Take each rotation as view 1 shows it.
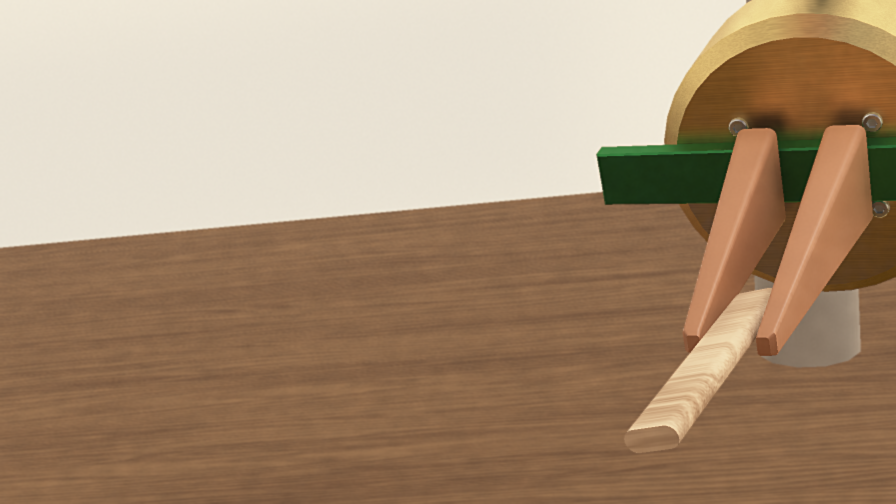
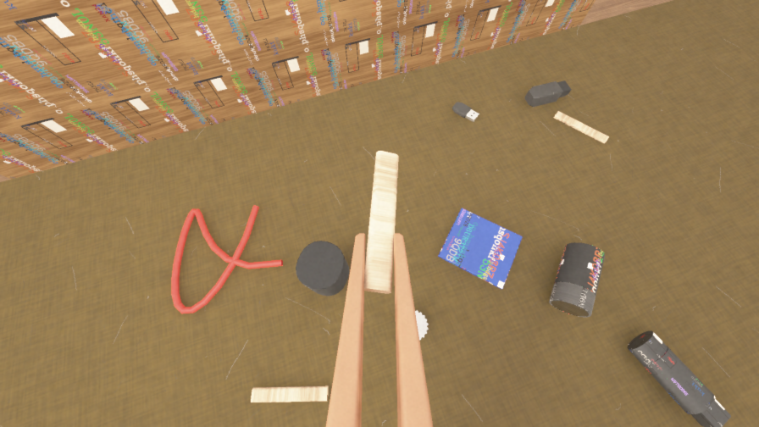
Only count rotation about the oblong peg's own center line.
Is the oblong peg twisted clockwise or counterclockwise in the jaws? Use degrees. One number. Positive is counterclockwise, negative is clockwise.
14
